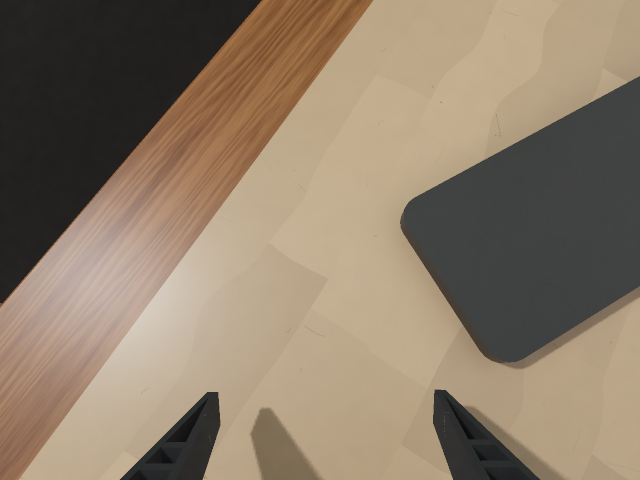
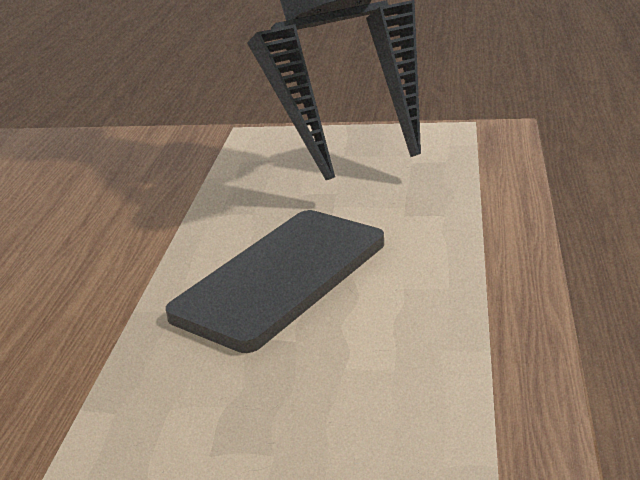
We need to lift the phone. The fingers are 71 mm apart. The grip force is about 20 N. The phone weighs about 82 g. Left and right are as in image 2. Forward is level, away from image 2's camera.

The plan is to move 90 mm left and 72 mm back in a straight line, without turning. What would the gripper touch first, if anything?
Nothing
